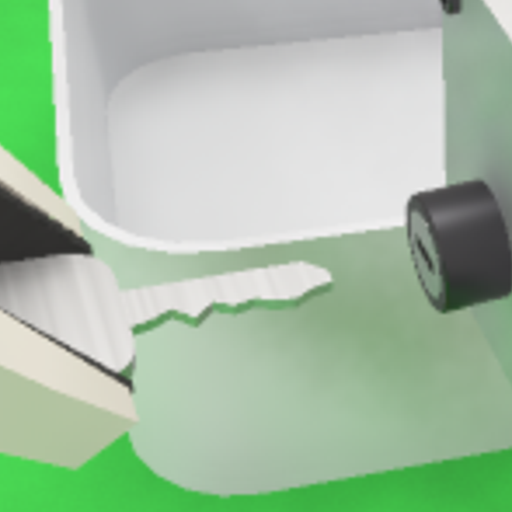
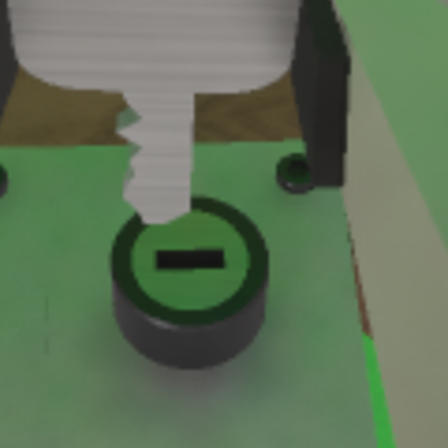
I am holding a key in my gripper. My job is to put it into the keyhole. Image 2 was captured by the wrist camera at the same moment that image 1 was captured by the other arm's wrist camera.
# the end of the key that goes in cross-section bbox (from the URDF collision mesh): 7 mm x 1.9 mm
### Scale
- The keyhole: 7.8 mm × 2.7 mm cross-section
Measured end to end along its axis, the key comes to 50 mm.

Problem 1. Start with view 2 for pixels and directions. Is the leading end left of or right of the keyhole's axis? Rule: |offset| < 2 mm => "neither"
left
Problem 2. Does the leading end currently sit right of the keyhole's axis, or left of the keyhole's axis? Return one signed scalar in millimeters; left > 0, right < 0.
+3.7
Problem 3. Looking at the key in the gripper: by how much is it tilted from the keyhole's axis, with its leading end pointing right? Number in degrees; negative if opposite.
0
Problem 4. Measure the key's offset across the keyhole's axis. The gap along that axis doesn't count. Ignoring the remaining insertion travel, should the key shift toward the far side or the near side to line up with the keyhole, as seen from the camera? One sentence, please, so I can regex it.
It should shift toward the far side.
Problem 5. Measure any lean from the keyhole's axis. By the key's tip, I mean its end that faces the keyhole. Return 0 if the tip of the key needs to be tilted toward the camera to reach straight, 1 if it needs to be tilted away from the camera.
0
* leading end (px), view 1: (329, 280)
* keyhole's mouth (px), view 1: (425, 254)
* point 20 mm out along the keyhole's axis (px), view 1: (289, 287)
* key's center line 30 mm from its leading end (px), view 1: (102, 319)
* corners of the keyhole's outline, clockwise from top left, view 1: (416, 230), (434, 264), (434, 278), (416, 244)
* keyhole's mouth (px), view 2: (190, 259)
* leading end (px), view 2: (155, 215)
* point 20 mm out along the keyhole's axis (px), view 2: (191, 162)
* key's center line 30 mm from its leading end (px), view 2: (153, 60)
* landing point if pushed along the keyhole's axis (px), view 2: (156, 285)
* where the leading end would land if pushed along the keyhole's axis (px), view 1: (433, 255)
